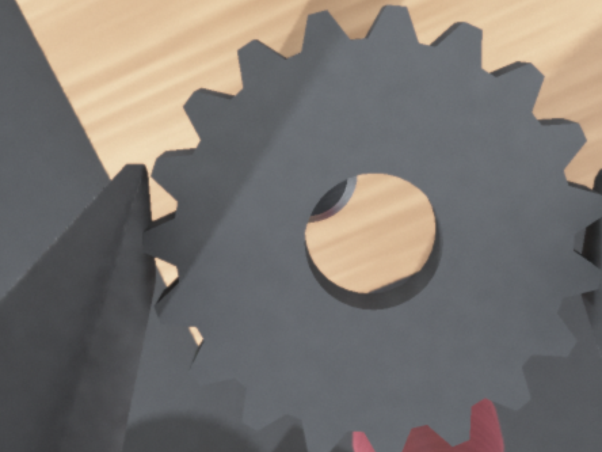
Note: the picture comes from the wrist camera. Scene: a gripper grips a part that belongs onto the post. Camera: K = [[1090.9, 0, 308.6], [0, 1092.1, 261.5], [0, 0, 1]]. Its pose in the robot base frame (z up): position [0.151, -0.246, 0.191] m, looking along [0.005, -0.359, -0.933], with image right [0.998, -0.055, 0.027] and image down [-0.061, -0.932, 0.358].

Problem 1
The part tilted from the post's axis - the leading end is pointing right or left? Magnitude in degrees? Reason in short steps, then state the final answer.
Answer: Leading end at (370, 229)
10 mm back along its center line: (374, 244)
If it were straight, that would be at (376, 257)
The difference has a component of 0.2 px left
At about 8.46 px/mm, that's 0.2 / 8.46 = 0.0 mm
Its rear end leans asin(0.0 / 10) = 0° that way
Answer: 0°
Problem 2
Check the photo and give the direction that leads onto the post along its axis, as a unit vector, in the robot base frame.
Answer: [0.00, 0.00, -1.00]
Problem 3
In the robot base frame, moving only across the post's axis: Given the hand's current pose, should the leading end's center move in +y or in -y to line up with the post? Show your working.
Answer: Move right ≈ -6.9 mm, along [0.99, 0.11, 0.00]
Move away from the camera ≈ -6.8 mm, along [0.11, -0.99, 0.00]
y: -6.9 × 0.11 + -6.8 × -0.99 = 6.0 mm
Answer: +y
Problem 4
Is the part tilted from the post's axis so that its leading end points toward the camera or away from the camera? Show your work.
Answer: If it were straight, the part would be seen about 20° from end-on
It's seen about 10° from end-on
Its rear end leans 20 - 10 = 10° toward the camera, so its leading end points away from the camera
Answer: away
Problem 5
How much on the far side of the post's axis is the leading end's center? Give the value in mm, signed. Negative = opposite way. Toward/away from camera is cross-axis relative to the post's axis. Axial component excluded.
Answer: +6.8
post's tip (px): (306, 177)
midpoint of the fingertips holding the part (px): (369, 223)
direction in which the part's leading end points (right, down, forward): [0.00, -0.20, 0.98]
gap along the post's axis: 4.7 mm
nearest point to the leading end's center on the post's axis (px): (307, 188)
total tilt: 9°
